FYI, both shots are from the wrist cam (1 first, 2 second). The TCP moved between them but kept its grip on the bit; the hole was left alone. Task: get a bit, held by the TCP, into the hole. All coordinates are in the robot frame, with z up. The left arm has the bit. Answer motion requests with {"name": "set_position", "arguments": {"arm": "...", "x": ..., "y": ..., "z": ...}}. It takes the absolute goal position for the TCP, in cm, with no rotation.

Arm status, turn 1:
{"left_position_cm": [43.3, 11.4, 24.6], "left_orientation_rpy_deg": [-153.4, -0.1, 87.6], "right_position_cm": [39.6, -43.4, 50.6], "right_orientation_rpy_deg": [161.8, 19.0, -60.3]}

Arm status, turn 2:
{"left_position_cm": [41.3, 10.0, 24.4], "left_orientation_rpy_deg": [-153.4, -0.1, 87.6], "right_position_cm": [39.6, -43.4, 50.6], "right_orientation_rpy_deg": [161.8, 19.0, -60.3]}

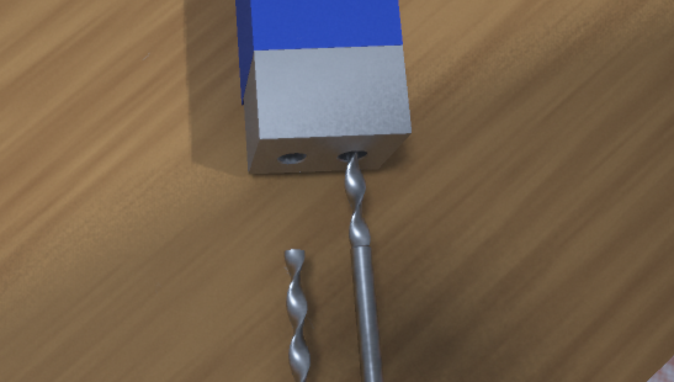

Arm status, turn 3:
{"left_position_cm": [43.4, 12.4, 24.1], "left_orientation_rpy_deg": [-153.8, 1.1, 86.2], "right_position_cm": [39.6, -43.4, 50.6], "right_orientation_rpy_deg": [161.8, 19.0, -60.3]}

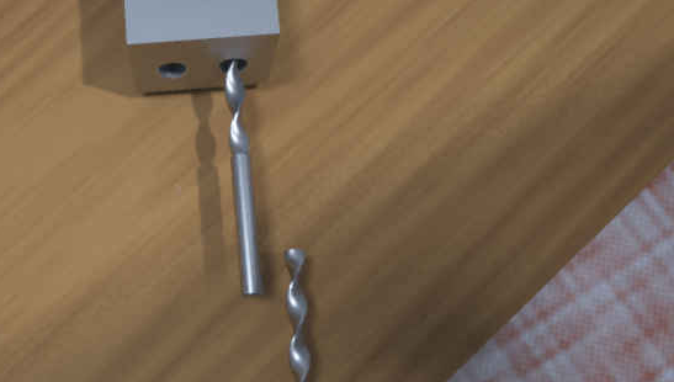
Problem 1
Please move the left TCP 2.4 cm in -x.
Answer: {"name": "set_position", "arguments": {"arm": "left", "x": 41.0, "y": 12.4, "z": 24.1}}
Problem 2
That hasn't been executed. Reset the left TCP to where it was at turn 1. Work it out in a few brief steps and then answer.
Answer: Now at [43.4, 12.4, 24.1]
Move by [-0.1, -1.0, 0.5]
x: 43.4 - 0.1 = 43.3
y: 12.4 - 1.0 = 11.4
z: 24.1 + 0.5 = 24.6
Answer: {"name": "set_position", "arguments": {"arm": "left", "x": 43.3, "y": 11.4, "z": 24.6}}
